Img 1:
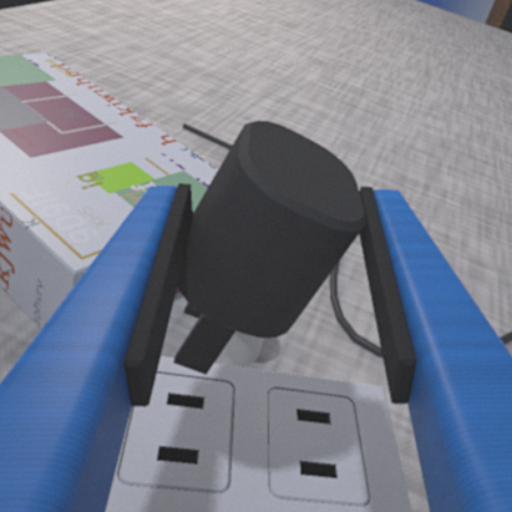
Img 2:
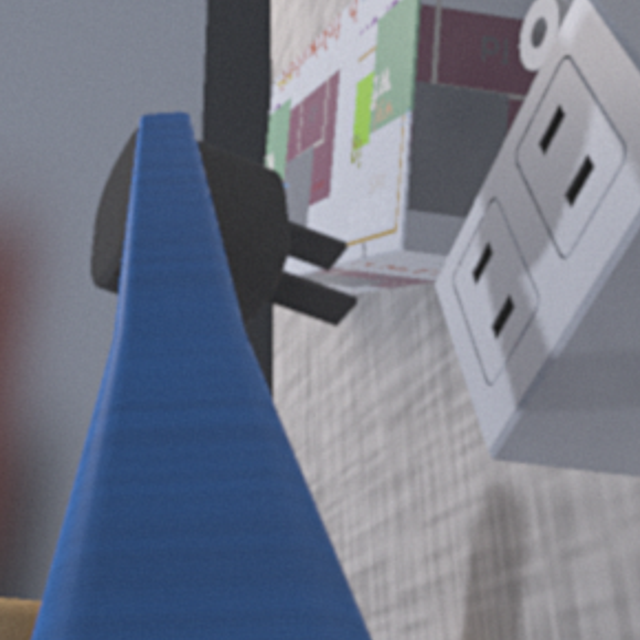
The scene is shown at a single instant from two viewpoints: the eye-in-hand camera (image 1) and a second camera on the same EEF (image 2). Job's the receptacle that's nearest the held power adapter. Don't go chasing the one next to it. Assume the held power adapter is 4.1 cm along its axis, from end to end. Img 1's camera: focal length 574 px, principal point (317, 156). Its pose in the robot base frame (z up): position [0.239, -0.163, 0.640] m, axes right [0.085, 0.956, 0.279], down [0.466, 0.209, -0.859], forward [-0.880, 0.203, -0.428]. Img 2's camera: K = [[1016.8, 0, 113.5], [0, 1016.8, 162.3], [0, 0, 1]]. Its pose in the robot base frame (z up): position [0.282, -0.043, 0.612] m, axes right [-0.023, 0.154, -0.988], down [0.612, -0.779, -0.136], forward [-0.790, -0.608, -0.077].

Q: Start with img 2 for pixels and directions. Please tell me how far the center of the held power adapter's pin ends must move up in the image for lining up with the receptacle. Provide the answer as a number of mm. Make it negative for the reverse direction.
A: 2
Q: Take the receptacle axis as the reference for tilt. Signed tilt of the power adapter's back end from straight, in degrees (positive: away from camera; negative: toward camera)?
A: -9.1°
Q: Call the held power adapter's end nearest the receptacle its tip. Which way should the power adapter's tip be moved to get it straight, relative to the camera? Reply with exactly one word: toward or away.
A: toward
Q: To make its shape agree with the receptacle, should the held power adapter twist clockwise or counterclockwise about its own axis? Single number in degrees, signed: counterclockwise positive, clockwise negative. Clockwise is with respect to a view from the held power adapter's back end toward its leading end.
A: 1.7
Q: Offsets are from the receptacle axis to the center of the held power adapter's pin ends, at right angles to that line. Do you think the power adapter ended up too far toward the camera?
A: No
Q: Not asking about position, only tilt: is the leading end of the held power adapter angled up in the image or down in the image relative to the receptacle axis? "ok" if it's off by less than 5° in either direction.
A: down
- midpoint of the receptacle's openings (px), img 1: (182, 426)
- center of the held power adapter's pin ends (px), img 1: (193, 341)
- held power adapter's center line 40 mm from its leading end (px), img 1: (302, 173)
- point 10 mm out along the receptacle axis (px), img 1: (191, 393)
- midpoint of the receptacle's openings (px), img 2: (492, 289)
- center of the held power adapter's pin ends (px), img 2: (343, 284)
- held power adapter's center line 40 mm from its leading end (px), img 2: (124, 204)
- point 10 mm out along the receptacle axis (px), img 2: (434, 281)
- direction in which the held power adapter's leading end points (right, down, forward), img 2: [0.92, 0.34, 0.21]
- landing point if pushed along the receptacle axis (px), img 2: (489, 303)
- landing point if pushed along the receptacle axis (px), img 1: (170, 430)
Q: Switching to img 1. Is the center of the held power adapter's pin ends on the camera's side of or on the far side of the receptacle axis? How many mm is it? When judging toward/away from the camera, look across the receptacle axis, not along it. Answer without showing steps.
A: camera's side, 1 mm
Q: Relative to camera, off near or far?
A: Near
